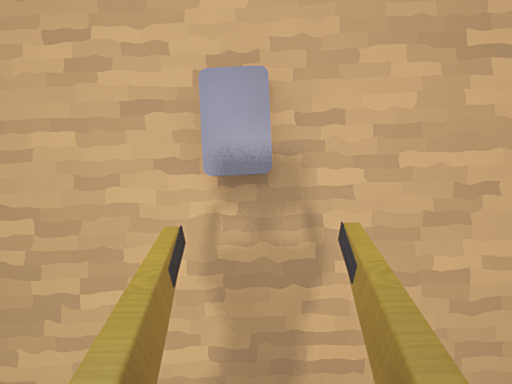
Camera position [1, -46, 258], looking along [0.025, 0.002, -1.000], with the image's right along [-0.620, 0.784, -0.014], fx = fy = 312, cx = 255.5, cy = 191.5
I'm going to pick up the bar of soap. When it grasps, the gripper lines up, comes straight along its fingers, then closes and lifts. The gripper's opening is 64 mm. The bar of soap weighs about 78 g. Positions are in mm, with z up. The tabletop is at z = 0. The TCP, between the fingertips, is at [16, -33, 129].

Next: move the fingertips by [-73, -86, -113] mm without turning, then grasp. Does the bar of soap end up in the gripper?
Yes
